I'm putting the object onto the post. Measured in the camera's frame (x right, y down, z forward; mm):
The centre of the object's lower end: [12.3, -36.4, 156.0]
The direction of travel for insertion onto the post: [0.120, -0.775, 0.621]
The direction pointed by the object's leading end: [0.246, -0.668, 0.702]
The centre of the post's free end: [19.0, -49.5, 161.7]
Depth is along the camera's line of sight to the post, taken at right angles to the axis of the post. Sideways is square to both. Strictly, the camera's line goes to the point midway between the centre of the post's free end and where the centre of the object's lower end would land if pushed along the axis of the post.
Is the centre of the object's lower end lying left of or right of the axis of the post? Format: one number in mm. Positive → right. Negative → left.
-5.0
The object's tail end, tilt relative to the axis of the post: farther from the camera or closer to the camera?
Closer
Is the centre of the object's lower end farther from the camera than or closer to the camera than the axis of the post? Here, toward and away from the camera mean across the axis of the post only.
Farther
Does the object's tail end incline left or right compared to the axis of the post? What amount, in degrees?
Left, 7°
